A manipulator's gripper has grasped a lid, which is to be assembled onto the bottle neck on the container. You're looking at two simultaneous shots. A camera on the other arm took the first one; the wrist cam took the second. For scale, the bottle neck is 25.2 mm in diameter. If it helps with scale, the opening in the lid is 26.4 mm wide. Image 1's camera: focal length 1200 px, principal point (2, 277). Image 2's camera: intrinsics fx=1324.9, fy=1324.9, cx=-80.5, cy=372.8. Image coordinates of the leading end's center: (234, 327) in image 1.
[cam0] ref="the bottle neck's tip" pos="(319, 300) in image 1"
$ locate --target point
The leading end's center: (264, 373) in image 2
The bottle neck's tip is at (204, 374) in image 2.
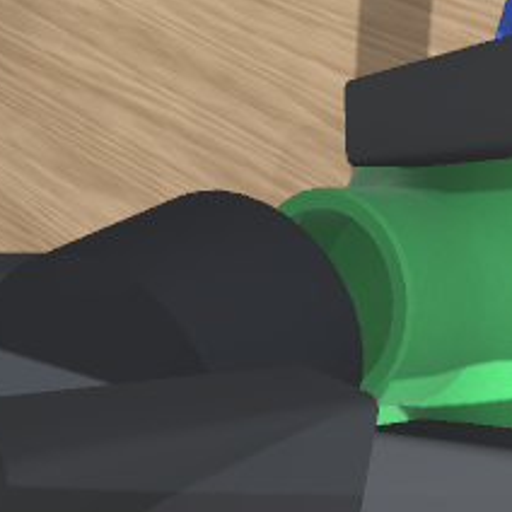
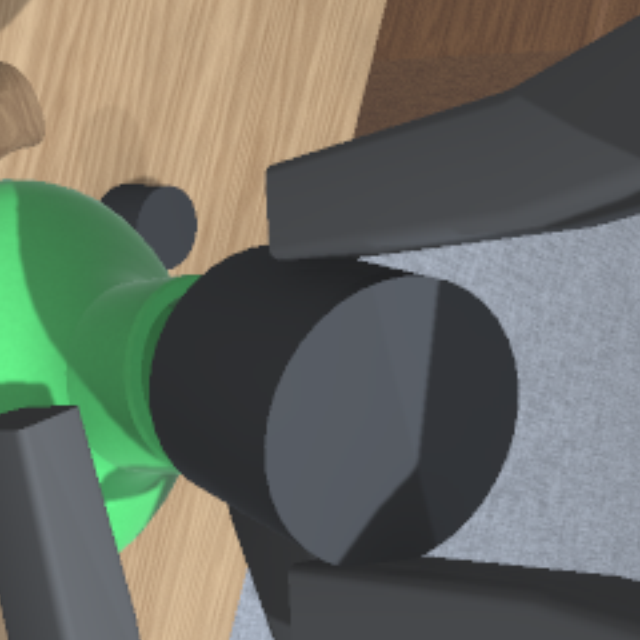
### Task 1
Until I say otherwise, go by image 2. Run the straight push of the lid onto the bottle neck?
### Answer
Not yet. Swing the lid's rear end 15° toward the top of the picture and 12° to the far side, pivoting on its leading end. Shift the lid 2.4 mm to the far side. Then slide it straight on.
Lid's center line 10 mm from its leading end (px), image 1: (177, 360)
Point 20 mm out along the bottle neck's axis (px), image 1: (180, 309)
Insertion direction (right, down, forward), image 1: [0.85, -0.04, 0.52]
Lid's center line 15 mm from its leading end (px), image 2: (344, 406)
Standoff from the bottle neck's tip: 12.3 mm
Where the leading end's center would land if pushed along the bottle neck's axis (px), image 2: (190, 376)
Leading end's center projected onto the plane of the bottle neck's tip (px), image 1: (317, 321)
